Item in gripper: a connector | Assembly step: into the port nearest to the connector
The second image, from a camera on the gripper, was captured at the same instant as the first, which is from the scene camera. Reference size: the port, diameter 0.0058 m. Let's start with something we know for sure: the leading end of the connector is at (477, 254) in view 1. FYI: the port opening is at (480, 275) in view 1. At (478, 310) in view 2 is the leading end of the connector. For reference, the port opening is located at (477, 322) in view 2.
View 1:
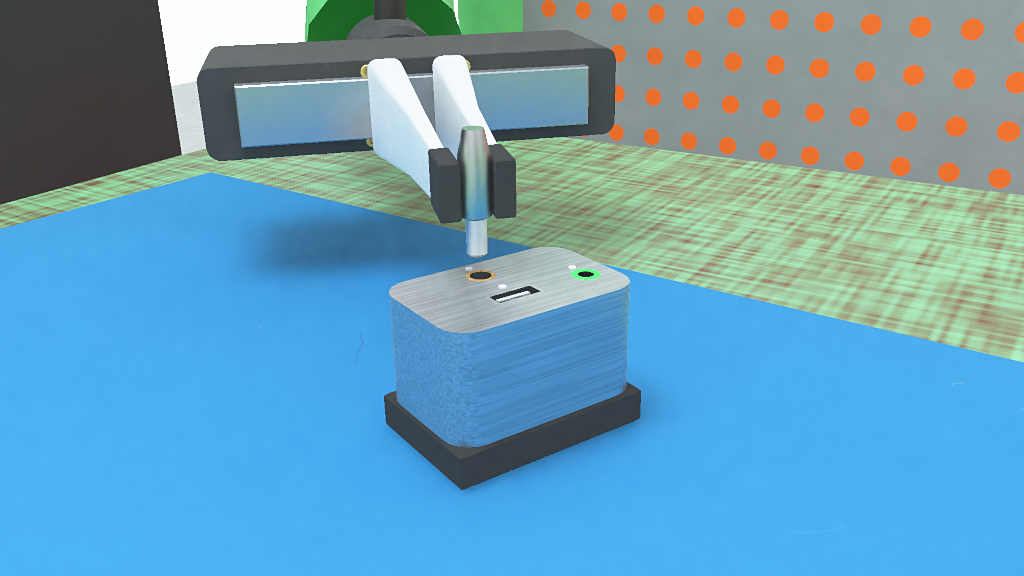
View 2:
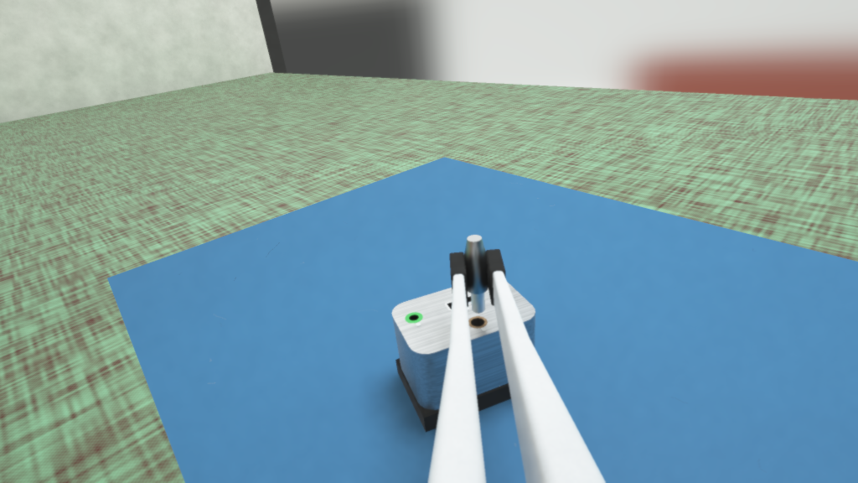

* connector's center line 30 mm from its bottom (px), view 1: (473, 141)
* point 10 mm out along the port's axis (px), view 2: (476, 302)
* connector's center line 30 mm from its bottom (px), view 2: (474, 246)
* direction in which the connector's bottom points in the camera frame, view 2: [0.10, 0.88, 0.47]
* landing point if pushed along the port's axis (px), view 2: (479, 322)
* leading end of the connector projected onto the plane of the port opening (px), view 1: (478, 276)

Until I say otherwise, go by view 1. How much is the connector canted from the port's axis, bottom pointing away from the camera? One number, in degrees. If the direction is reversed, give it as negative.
0

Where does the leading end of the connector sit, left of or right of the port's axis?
left

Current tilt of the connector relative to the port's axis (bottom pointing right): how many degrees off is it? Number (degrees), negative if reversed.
0

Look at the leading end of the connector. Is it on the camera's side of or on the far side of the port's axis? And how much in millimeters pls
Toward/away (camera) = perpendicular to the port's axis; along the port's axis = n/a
0 mm

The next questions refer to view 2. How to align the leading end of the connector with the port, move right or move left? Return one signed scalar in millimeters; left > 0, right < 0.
+1

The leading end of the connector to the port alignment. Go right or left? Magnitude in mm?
left, 1 mm
